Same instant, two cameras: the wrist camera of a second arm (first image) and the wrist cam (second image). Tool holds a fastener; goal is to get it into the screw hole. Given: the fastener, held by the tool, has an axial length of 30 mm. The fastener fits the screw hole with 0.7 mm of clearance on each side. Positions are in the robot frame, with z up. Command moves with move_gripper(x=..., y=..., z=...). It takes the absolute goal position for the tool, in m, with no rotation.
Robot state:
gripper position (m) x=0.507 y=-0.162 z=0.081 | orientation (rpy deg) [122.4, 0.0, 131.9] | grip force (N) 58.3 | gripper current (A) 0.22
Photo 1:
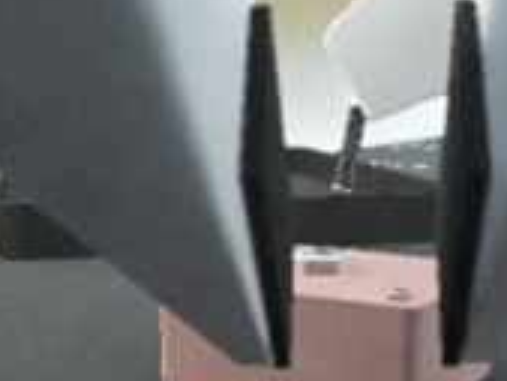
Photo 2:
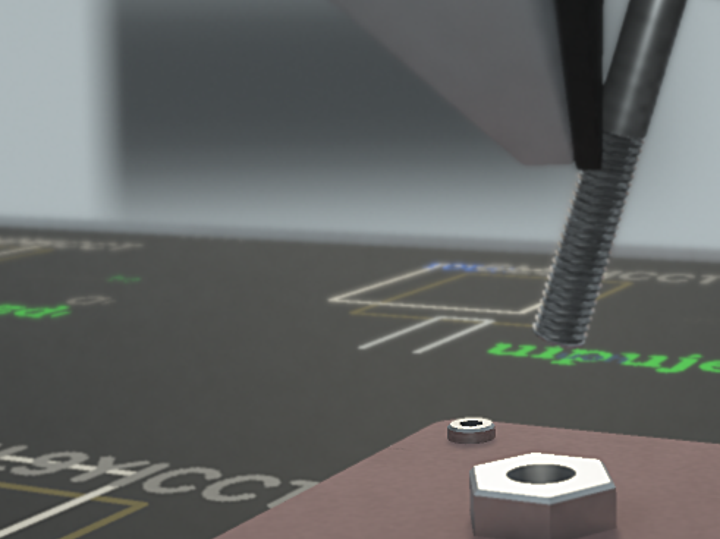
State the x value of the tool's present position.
0.507

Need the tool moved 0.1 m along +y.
move_gripper(x=0.507, y=-0.062, z=0.081)
